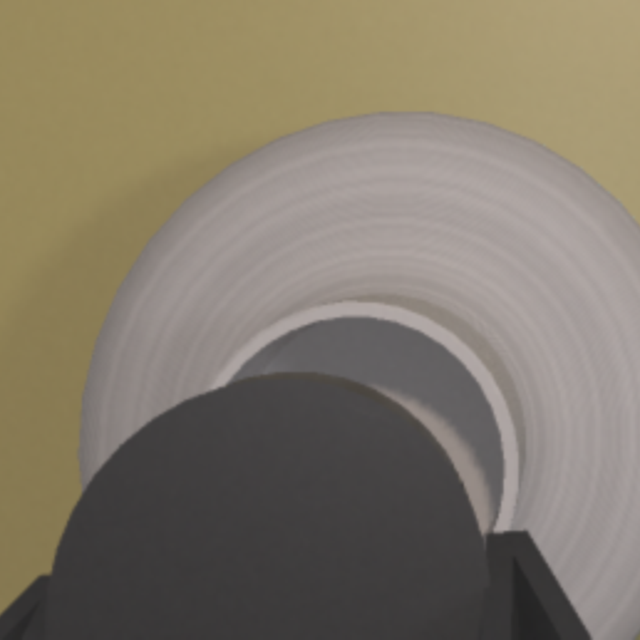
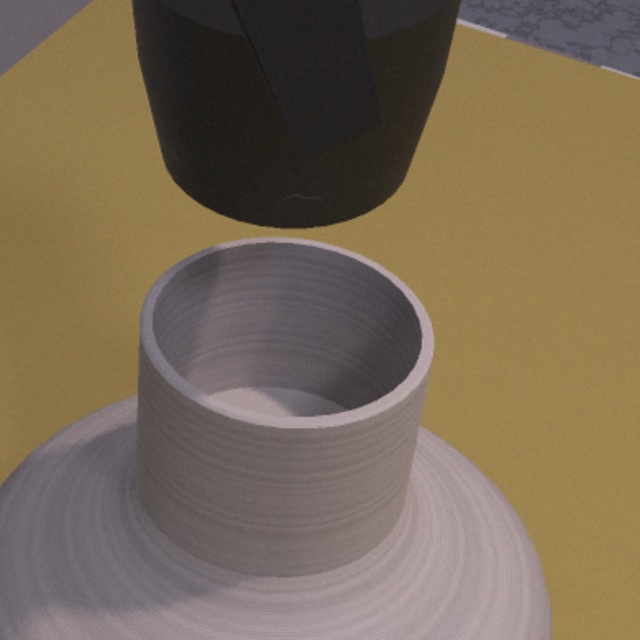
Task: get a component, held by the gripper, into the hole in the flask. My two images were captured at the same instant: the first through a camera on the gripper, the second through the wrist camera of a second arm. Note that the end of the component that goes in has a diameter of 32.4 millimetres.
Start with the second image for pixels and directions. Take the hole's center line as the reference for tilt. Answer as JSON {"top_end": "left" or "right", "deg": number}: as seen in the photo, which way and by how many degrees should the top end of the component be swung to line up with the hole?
{"top_end": "right", "deg": 2}
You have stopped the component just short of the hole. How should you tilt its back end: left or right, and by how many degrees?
Right, 2°
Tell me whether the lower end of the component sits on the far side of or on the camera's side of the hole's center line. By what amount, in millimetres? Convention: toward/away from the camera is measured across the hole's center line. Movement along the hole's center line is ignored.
0.4 mm to the far side
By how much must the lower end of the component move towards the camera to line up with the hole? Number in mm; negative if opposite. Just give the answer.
+0.4
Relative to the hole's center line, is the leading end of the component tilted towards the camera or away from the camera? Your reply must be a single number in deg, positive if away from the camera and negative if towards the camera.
+4
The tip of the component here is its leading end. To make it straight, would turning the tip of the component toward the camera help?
Yes
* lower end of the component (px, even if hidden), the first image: x=302, y=534
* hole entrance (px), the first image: x=349, y=475
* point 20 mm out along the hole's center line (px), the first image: x=322, y=503
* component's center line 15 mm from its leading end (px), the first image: x=284, y=573
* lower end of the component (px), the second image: x=286, y=147
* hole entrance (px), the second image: x=287, y=324
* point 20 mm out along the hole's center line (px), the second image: x=302, y=188
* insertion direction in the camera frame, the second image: [-0.08, 0.71, 0.70]
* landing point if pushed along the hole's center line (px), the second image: x=269, y=320
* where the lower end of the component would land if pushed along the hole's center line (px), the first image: x=338, y=495
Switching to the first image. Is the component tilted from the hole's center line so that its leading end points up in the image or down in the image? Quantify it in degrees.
3° up
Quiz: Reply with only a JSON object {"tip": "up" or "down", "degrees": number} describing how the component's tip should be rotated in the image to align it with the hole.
{"tip": "down", "degrees": 3}
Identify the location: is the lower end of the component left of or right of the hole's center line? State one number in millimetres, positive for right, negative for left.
-1.1
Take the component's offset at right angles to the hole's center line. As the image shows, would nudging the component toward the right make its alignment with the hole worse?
No
